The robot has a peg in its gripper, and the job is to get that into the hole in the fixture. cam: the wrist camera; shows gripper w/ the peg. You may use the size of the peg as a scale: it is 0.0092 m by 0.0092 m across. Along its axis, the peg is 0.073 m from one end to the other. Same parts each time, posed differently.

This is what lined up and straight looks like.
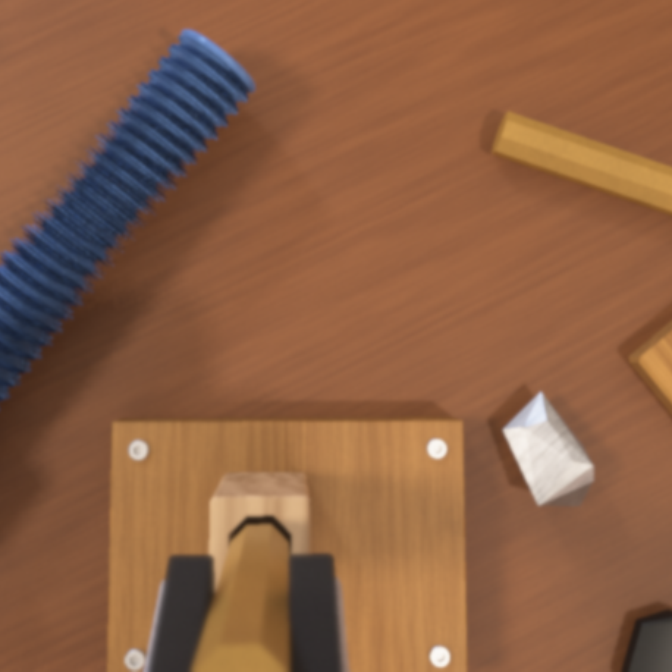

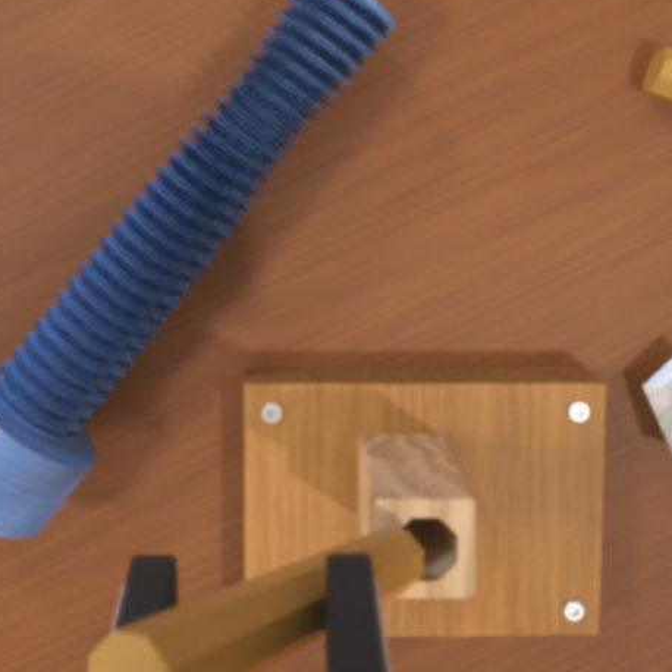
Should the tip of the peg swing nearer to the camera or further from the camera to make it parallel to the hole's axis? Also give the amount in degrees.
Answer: 19° nearer

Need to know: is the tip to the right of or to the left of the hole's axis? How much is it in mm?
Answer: 5 mm left

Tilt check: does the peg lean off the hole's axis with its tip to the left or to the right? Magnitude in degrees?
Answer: 22° right

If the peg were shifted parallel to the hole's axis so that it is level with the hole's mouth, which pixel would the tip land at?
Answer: [392, 548]

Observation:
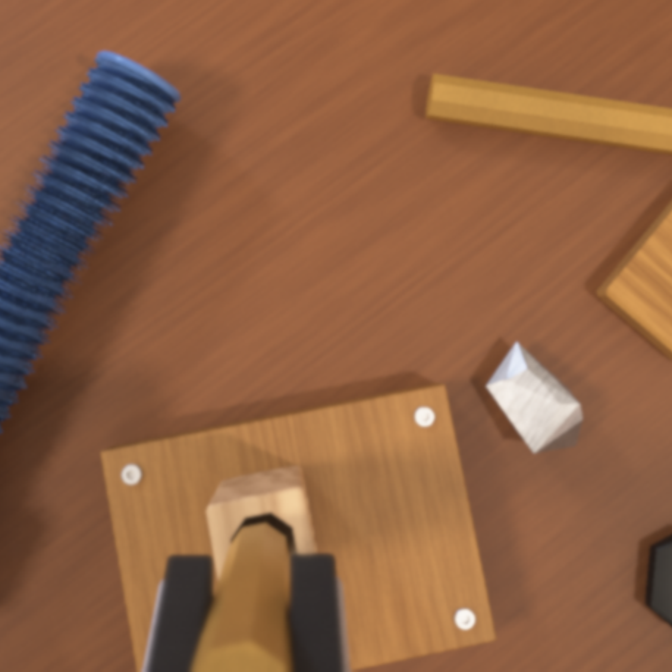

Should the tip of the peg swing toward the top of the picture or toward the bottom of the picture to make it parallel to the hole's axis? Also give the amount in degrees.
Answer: 0°

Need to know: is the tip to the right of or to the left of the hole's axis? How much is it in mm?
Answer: 1 mm left

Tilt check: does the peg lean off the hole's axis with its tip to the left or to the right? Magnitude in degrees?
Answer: 0°

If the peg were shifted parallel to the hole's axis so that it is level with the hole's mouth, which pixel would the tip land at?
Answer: [260, 547]

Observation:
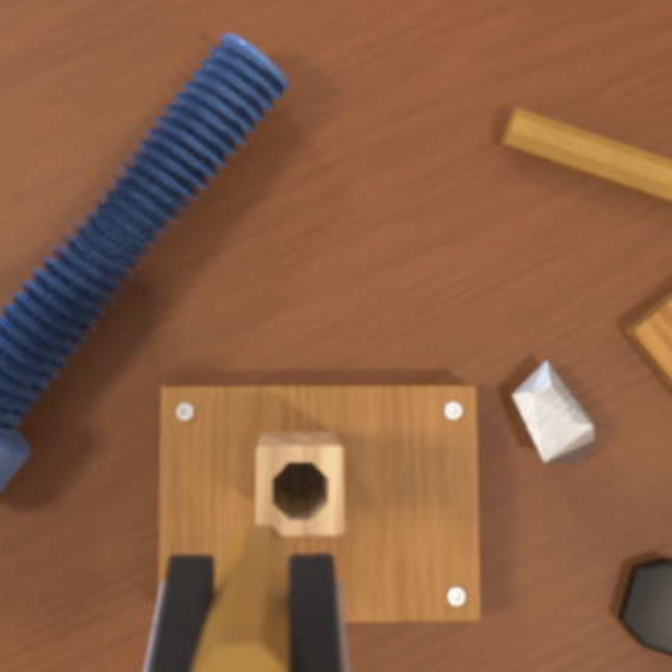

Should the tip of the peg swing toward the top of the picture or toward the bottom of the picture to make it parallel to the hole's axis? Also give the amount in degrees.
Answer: 0°

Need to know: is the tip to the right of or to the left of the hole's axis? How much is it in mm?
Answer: 7 mm left

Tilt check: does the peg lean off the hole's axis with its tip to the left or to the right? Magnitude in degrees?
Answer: 0°

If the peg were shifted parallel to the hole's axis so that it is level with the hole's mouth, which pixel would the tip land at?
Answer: [263, 525]

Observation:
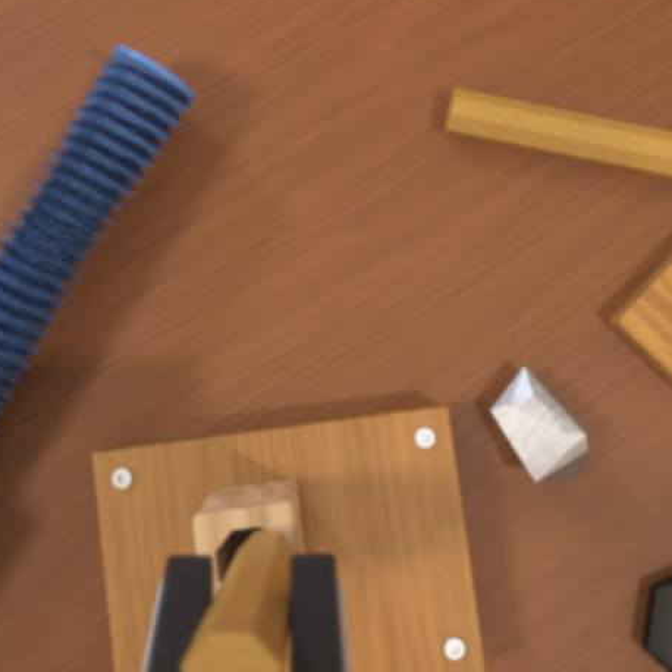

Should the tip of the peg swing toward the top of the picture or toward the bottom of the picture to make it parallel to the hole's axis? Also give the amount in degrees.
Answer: 1° up

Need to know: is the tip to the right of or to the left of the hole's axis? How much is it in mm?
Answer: 3 mm right

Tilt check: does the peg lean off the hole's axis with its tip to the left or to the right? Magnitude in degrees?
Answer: 1° right

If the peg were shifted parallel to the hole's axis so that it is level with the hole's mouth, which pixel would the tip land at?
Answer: [267, 559]

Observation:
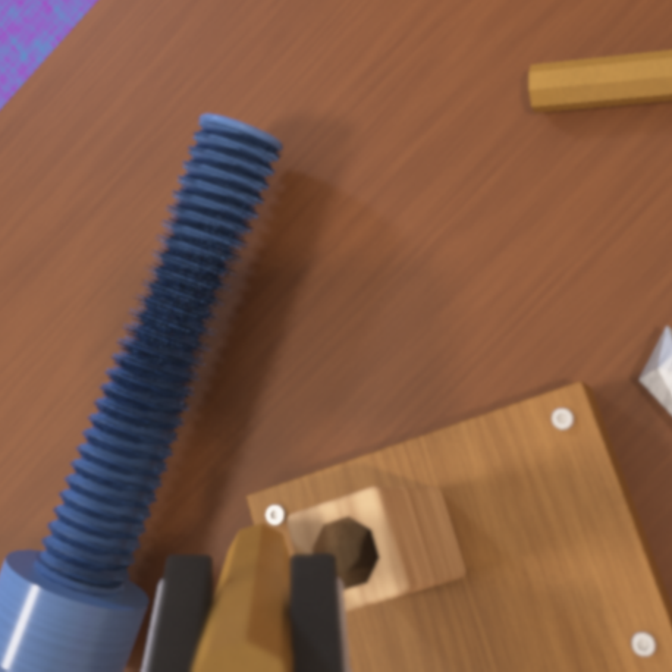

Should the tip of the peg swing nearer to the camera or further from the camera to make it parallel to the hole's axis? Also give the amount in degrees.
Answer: 22° nearer

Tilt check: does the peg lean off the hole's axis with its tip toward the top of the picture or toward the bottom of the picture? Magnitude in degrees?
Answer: 10° up

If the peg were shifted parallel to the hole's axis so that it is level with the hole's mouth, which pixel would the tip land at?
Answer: [264, 553]

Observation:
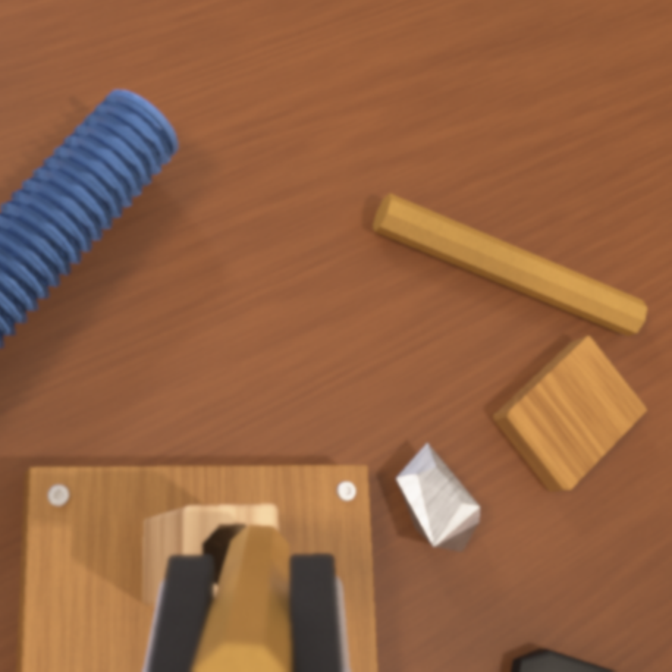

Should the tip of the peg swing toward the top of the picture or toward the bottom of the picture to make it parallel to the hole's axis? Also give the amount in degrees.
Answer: 11° down

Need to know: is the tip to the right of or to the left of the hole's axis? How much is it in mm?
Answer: 2 mm right

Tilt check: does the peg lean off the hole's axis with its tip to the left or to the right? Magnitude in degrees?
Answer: 17° right

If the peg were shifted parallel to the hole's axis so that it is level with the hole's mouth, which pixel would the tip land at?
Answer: [242, 555]

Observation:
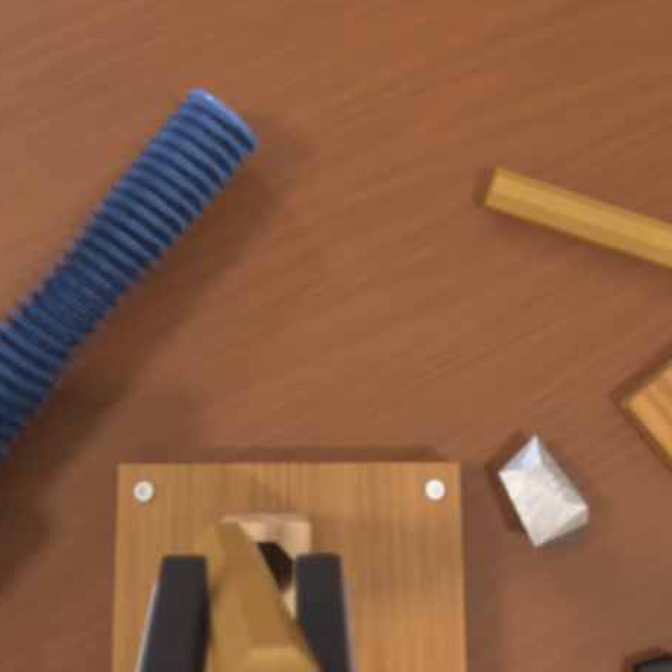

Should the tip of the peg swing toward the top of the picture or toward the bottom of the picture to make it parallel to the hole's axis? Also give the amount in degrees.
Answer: 6° down

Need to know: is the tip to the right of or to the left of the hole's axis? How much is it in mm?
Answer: 6 mm left

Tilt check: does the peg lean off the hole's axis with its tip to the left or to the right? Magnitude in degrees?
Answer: 7° left

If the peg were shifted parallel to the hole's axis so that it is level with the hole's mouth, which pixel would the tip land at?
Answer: [228, 546]
